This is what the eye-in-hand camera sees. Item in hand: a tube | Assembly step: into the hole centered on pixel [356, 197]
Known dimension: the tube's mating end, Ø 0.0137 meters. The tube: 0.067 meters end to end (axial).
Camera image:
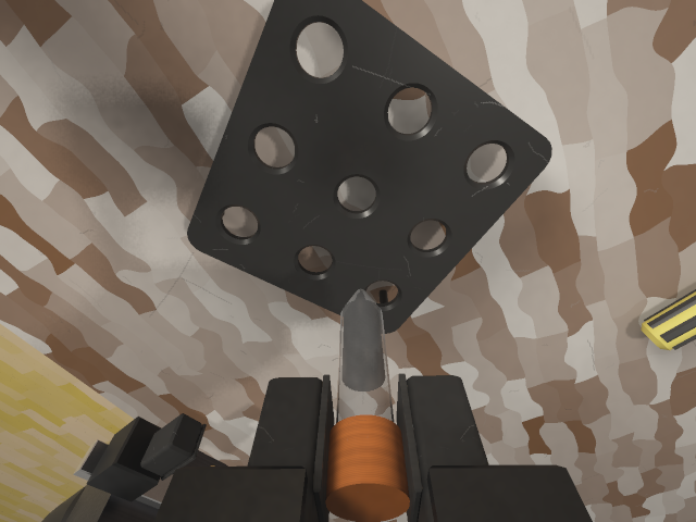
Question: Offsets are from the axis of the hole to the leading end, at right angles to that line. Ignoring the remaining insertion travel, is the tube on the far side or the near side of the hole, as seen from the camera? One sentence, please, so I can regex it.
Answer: It is on the far side.
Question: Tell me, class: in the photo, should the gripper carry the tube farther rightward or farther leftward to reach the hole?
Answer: It should carry it farther leftward.
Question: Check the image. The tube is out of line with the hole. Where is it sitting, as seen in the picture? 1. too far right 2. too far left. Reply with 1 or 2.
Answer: 1
